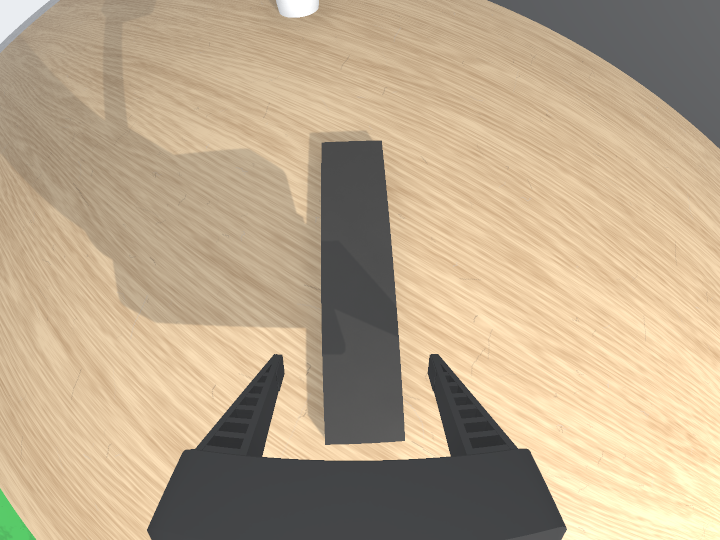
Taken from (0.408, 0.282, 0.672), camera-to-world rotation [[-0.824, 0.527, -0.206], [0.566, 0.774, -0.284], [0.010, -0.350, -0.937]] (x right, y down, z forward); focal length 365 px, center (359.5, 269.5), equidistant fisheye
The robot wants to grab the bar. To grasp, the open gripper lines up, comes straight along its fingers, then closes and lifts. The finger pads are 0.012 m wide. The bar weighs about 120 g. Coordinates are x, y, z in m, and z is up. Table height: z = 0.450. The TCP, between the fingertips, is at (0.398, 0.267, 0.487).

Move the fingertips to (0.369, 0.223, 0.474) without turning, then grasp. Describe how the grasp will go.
The fingers miss it, and close on air.

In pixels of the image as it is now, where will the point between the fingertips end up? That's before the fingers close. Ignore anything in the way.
(354, 276)
